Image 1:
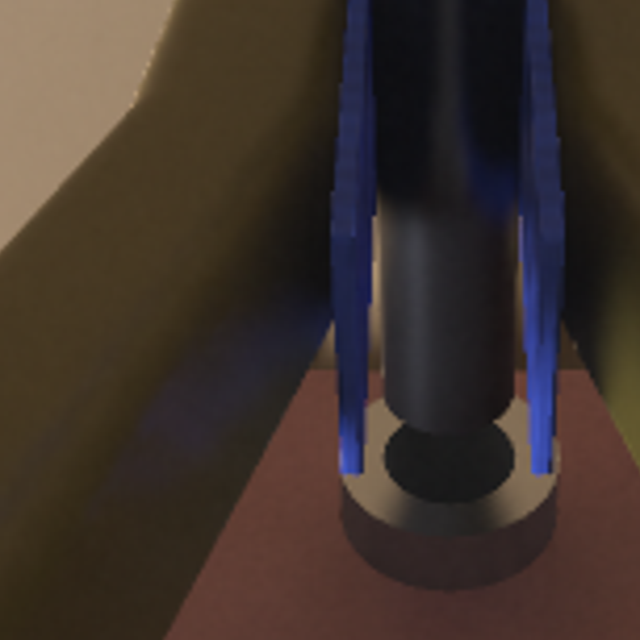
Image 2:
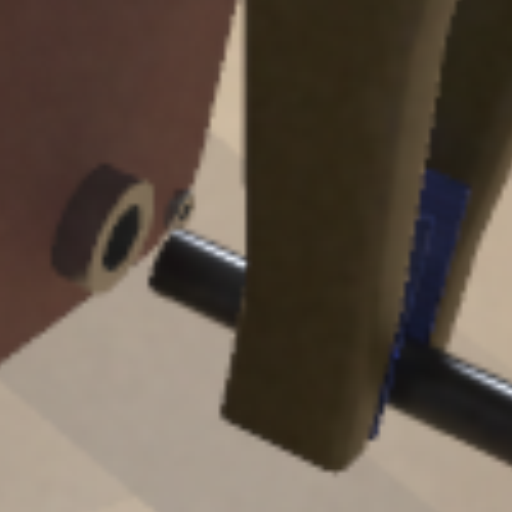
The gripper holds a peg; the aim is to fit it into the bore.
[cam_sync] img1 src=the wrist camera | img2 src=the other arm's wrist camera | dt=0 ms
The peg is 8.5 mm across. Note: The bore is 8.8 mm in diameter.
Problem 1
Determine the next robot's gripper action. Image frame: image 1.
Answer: It's lined up and straight, so guide it straight in.
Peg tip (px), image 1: (448, 388)
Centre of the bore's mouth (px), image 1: (449, 456)
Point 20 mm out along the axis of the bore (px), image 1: (449, 226)
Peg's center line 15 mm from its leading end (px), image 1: (447, 208)
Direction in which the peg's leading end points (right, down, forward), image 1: [0.00, 0.86, 0.51]
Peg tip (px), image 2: (168, 259)
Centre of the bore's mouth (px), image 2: (122, 238)
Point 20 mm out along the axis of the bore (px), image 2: (267, 308)
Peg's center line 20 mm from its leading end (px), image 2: (315, 330)
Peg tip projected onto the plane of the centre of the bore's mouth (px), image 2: (122, 238)
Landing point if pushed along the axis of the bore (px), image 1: (448, 456)
